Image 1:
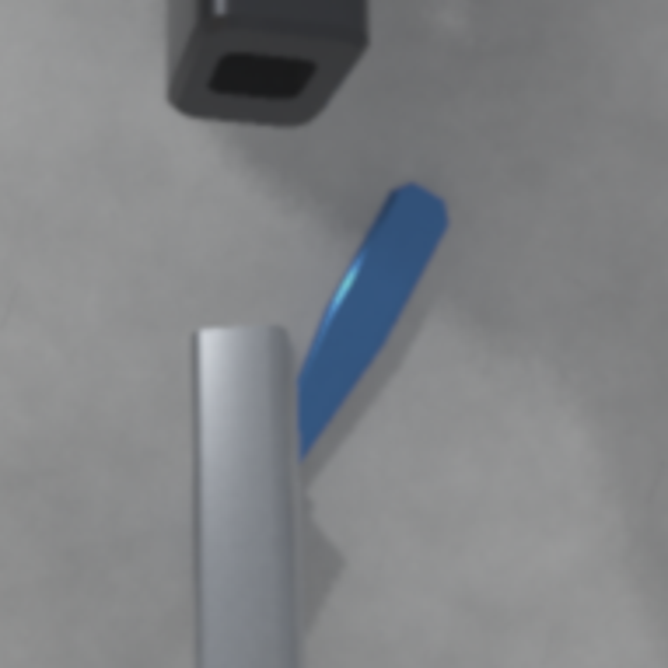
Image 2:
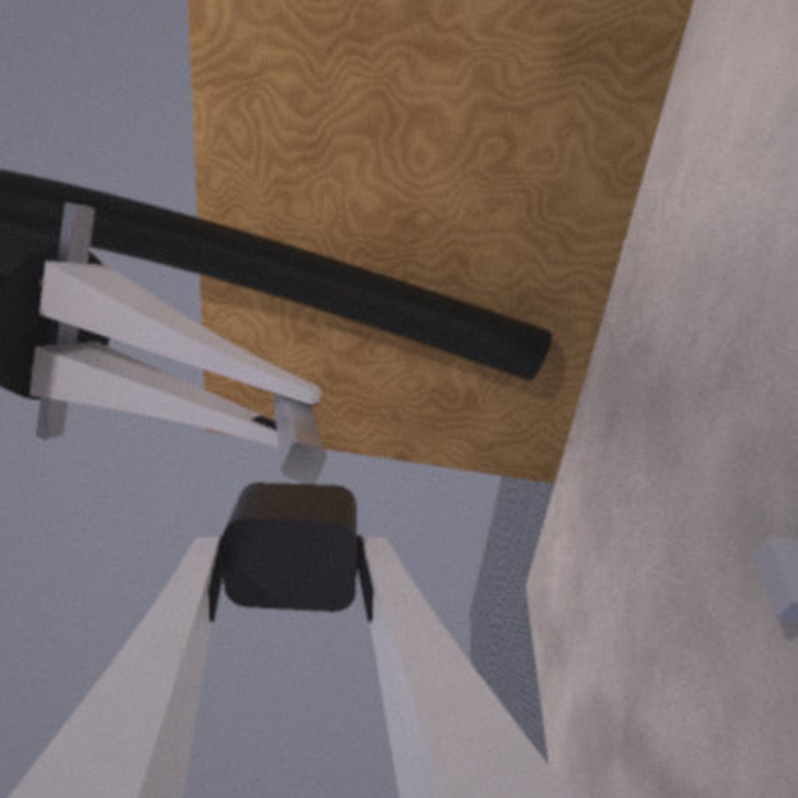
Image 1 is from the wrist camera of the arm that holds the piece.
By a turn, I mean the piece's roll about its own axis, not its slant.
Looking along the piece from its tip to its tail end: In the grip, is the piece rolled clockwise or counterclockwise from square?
clockwise
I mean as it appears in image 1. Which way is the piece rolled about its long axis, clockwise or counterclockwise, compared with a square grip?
counterclockwise
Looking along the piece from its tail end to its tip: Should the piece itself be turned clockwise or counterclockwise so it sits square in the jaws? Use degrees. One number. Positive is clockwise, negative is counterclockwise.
9.1
